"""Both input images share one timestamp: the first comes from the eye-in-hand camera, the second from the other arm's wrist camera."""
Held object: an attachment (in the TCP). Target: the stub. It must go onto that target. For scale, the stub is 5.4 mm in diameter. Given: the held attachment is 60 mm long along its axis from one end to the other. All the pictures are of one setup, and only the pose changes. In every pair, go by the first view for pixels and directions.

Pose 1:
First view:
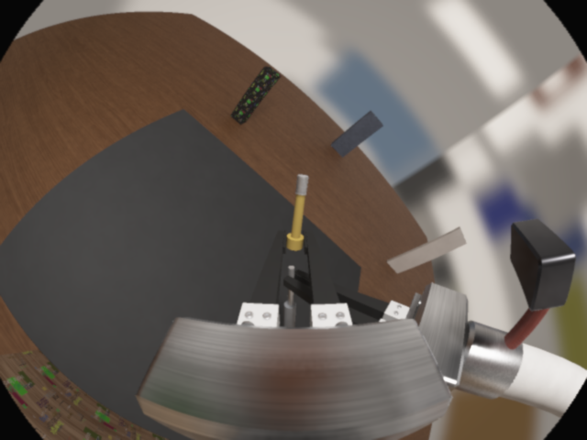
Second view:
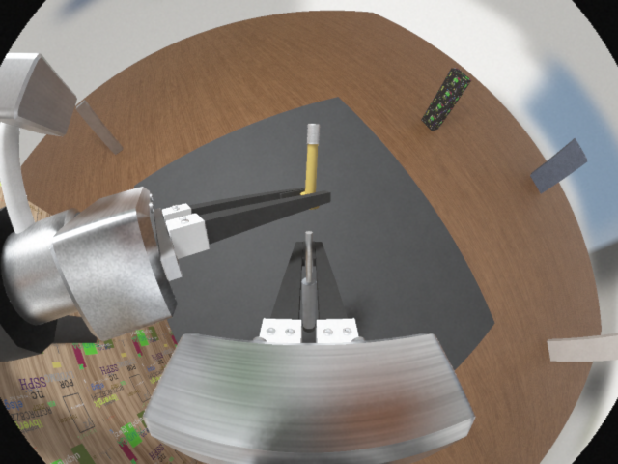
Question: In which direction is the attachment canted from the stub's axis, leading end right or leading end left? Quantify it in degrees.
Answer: 4° left
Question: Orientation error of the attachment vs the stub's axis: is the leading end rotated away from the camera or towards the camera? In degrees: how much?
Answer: 0°
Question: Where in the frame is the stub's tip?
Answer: (291, 267)
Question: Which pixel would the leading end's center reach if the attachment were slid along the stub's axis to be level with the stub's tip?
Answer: (293, 267)
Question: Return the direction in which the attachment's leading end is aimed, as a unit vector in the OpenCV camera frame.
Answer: [-0.11, 0.92, 0.38]

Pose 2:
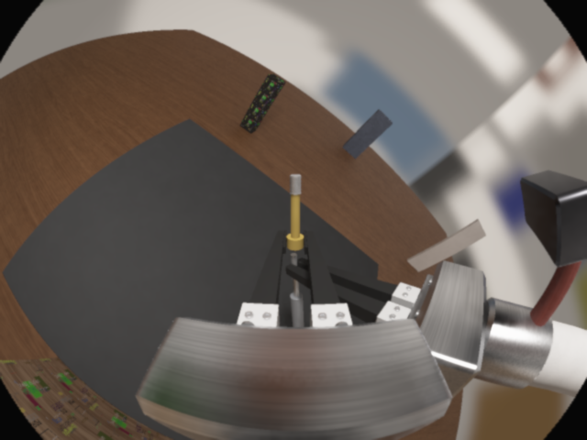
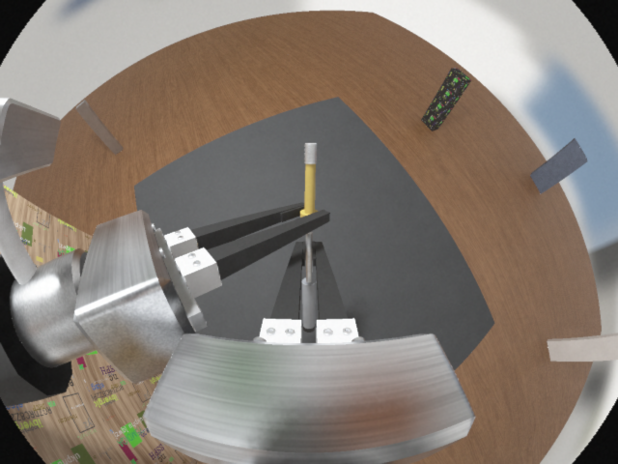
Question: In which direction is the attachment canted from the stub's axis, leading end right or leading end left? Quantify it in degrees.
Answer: 3° left
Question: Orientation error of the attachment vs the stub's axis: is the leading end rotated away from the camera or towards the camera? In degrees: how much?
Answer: 2° away
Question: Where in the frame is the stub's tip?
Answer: (293, 254)
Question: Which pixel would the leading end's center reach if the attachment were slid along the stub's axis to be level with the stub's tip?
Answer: (295, 255)
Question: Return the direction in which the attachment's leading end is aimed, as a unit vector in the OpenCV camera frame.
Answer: [0.00, 0.93, 0.37]

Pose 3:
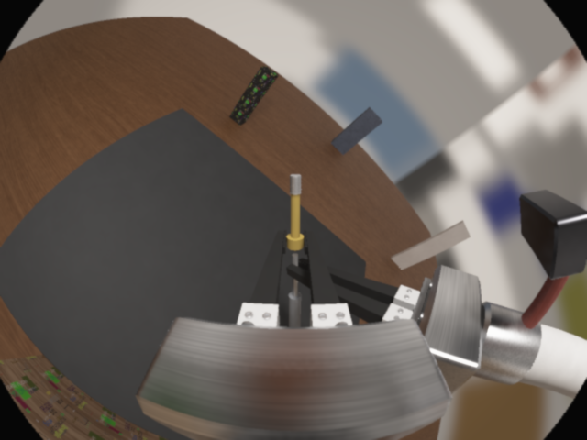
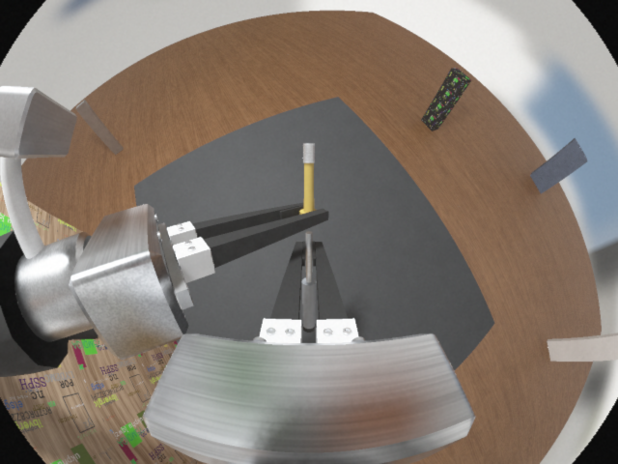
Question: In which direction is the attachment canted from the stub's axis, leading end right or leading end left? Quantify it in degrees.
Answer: 0°
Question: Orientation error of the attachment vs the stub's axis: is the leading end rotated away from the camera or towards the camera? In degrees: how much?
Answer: 0°
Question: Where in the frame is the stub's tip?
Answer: (295, 254)
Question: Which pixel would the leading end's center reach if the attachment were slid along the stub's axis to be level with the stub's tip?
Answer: (295, 254)
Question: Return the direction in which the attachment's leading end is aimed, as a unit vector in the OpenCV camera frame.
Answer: [0.00, 0.93, 0.37]

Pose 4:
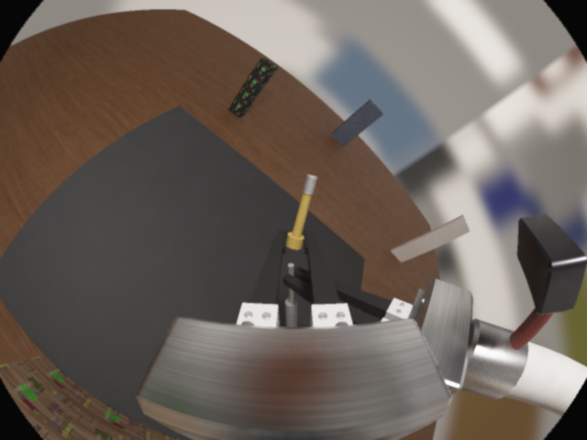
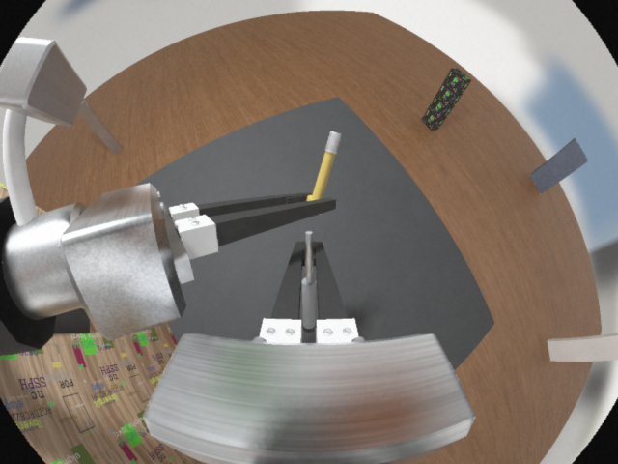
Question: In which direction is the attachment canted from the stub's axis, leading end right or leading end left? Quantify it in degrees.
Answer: 14° left
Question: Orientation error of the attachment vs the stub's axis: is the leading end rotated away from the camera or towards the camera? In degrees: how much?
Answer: 7° towards
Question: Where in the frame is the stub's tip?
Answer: (290, 265)
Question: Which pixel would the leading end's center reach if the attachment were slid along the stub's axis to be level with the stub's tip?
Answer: (293, 263)
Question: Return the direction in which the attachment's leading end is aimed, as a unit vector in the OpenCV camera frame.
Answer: [-0.24, 0.93, 0.28]

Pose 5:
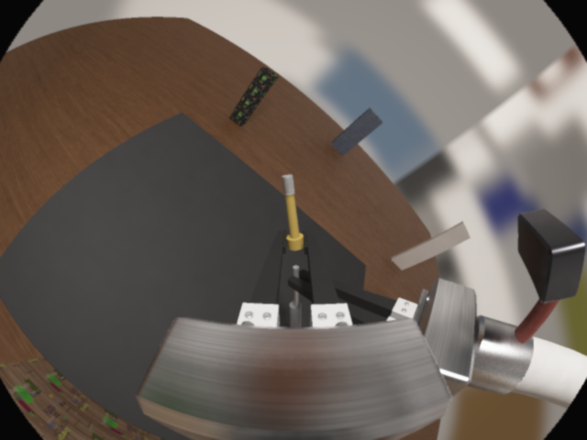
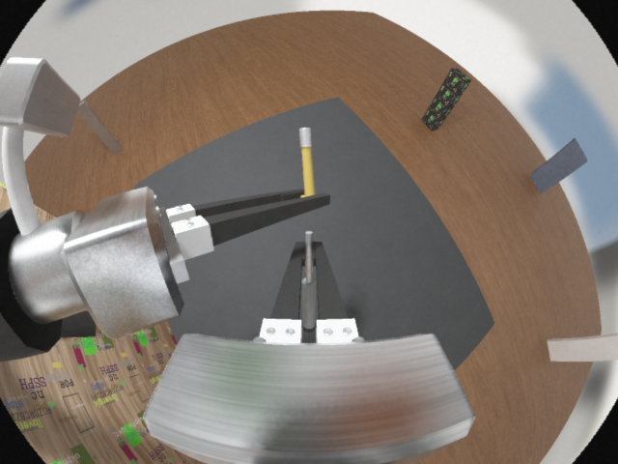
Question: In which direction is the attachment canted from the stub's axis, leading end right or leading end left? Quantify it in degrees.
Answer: 7° right
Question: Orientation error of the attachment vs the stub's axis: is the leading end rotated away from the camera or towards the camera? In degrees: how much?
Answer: 0°
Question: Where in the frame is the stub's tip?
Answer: (296, 267)
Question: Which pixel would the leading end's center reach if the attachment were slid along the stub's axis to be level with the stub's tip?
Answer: (295, 265)
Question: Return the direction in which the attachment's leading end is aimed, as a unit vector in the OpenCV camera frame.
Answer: [0.12, 0.92, 0.37]

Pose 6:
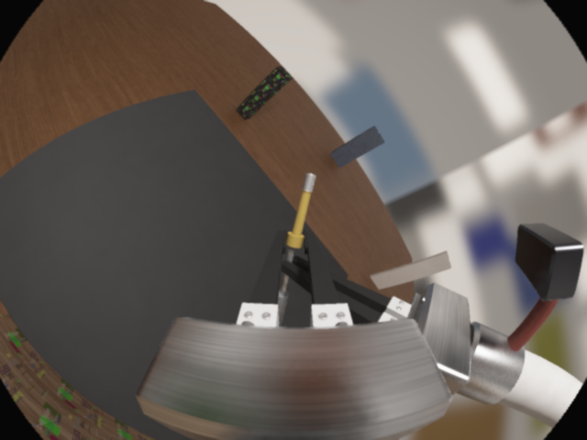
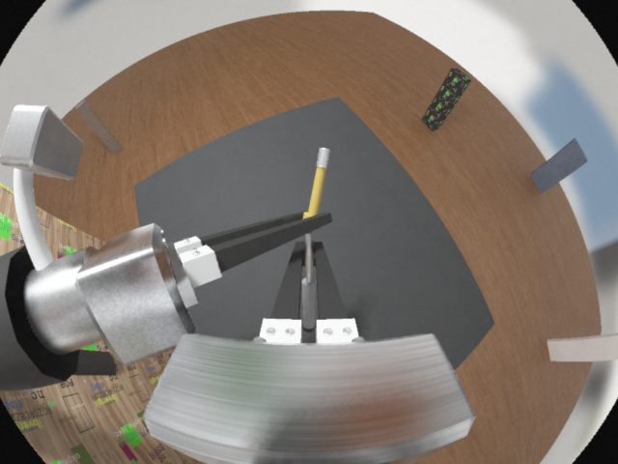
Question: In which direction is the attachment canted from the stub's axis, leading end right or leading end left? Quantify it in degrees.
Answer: 2° left
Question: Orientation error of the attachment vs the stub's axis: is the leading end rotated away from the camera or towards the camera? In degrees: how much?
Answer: 11° towards
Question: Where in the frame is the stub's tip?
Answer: (291, 251)
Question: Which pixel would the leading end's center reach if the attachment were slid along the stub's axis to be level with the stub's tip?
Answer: (292, 251)
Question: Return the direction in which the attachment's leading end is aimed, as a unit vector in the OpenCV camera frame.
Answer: [-0.23, 0.96, 0.16]
